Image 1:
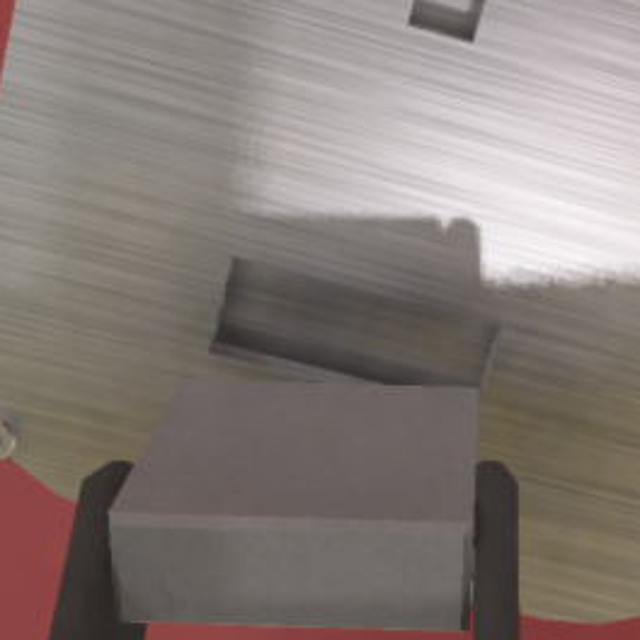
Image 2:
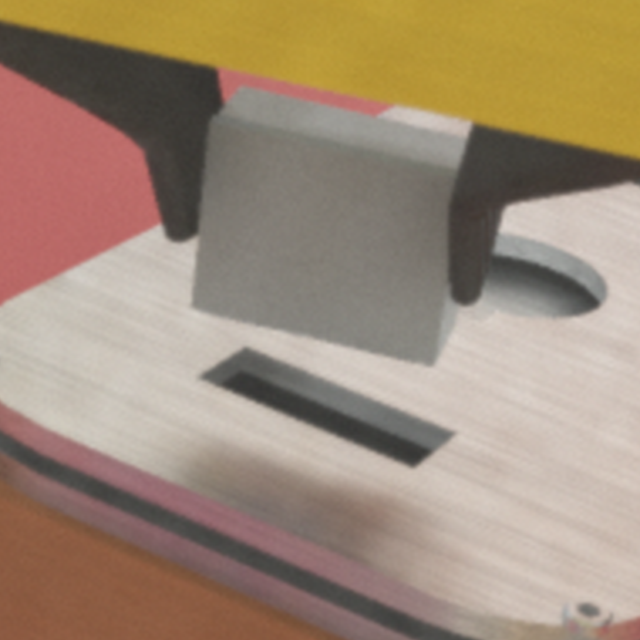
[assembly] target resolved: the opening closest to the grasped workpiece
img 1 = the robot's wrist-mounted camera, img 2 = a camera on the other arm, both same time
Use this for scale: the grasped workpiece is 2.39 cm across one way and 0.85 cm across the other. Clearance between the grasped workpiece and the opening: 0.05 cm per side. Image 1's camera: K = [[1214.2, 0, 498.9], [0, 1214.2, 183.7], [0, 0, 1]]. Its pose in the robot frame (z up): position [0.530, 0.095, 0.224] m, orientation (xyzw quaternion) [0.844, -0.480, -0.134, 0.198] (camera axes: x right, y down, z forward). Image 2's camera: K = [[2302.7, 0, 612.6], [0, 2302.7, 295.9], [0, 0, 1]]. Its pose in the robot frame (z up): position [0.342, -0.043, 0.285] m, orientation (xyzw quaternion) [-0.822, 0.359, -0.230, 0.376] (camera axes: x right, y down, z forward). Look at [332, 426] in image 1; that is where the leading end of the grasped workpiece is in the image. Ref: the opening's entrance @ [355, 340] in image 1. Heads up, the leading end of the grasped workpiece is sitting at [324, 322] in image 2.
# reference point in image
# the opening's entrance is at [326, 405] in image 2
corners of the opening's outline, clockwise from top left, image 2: [194, 377], [245, 346], [458, 433], [413, 469]
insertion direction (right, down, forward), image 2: [-0.21, 0.89, 0.41]
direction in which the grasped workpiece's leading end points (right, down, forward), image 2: [-0.17, 0.87, 0.46]
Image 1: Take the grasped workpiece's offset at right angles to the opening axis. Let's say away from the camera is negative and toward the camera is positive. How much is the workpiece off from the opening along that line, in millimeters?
-4 mm
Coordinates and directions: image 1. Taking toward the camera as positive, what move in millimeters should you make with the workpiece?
4 mm
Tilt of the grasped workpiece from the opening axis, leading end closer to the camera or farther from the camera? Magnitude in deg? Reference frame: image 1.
closer, 3.6°
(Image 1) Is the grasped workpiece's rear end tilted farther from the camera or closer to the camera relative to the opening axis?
farther
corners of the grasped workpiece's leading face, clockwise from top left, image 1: [192, 382], [470, 391], [468, 469], [196, 461]
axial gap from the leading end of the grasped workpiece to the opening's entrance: 11 mm
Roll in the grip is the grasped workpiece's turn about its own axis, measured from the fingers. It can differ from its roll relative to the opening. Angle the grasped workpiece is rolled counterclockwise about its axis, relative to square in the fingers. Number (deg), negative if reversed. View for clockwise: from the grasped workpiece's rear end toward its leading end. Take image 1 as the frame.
-2.0
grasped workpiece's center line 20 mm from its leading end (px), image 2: [348, 133]
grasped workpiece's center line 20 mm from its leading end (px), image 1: [292, 572]
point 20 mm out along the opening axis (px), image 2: [360, 223]
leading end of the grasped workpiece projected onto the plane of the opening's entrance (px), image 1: [343, 375]
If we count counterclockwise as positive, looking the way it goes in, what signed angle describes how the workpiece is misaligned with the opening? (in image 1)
14.2°
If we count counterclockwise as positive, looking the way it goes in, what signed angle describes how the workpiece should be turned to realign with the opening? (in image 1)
-14.2°
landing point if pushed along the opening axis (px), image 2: [307, 417]
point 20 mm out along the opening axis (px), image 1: [333, 439]
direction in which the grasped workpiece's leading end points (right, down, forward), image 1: [0.00, -0.30, 0.96]
